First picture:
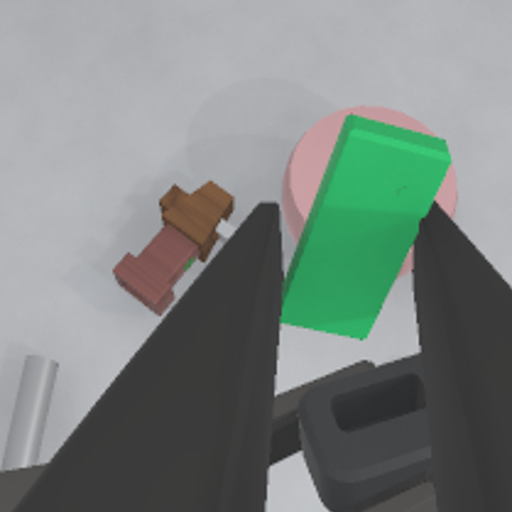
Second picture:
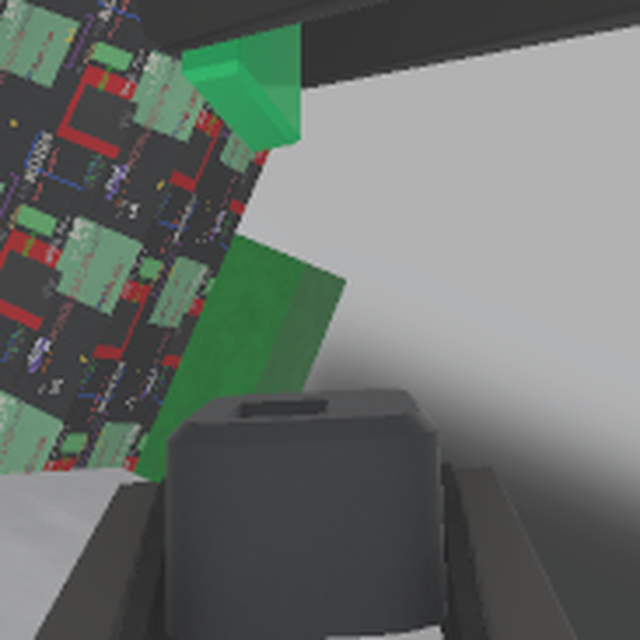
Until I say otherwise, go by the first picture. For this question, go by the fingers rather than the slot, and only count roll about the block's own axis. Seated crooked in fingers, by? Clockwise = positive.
-3°
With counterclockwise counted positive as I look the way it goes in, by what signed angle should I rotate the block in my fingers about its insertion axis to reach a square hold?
-3°
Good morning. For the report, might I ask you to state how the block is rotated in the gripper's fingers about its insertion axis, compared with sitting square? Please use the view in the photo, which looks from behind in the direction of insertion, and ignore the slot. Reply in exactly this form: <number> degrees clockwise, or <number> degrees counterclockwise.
3 degrees counterclockwise
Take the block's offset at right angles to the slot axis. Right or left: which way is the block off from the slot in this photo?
It's off to the left.
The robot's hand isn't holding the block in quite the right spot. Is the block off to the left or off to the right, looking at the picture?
It's off to the left.
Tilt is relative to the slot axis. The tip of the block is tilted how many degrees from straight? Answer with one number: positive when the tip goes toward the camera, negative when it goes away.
+7°
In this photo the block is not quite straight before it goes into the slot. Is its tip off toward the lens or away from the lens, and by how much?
Toward the lens, 7°
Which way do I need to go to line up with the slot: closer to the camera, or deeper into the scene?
Deeper into the scene.
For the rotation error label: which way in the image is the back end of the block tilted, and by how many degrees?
Right, 19°
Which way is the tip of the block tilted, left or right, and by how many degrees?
Left, 19 degrees
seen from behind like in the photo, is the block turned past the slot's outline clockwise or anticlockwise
clockwise
